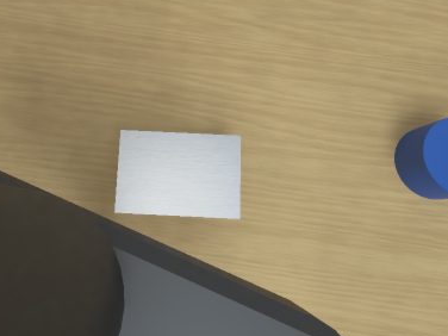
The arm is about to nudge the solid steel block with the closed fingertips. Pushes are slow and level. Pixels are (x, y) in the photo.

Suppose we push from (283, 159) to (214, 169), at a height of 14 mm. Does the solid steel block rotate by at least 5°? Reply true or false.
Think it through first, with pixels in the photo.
In the photo, it goes mostly left.
The center of mass is at (177, 175).
The push's line passes through the center of mass.
Pushing left, through the center of mass, slides it with almost no turn.
Answer: false
